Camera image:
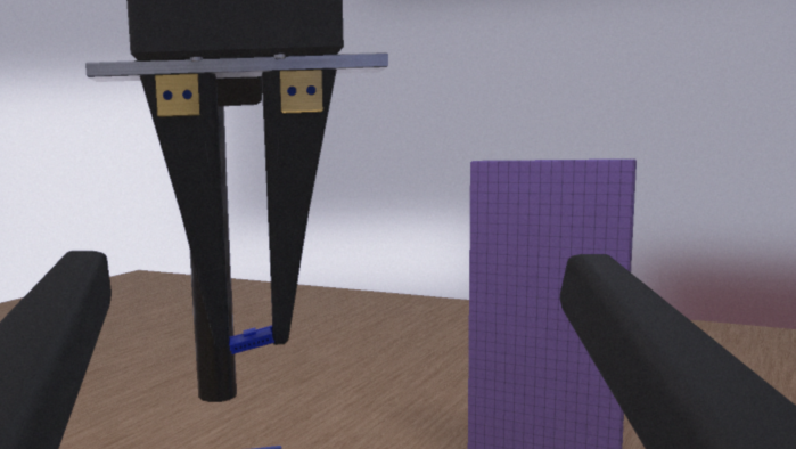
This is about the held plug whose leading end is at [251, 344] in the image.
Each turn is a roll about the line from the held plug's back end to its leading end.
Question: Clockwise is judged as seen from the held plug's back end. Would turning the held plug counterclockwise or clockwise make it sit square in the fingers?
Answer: counterclockwise
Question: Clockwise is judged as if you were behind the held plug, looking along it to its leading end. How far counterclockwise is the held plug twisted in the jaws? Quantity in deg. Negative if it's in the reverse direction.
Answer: -13
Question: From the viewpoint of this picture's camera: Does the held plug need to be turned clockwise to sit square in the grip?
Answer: yes
